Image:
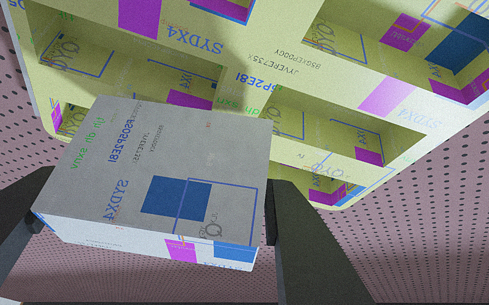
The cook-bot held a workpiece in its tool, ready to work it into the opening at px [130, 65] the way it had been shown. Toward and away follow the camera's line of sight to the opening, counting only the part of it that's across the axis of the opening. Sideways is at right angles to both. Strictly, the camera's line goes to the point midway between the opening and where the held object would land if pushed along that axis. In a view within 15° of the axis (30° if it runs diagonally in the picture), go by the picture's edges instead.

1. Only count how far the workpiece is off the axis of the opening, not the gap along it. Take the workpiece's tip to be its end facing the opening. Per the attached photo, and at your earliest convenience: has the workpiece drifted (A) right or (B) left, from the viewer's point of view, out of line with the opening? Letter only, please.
A
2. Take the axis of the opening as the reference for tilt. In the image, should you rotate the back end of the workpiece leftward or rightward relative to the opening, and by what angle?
Rightward, 2°
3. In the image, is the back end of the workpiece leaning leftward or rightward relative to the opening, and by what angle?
Leftward, 2°
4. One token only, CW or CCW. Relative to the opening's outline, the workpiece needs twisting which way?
CW
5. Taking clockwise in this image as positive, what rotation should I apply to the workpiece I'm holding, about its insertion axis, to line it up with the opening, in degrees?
+15°
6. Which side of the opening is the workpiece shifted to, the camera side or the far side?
The far side, 7.8 mm.
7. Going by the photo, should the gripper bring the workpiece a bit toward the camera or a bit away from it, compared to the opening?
A bit toward the camera, 7.8 mm.
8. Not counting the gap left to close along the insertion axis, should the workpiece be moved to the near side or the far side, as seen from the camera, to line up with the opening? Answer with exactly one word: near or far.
near
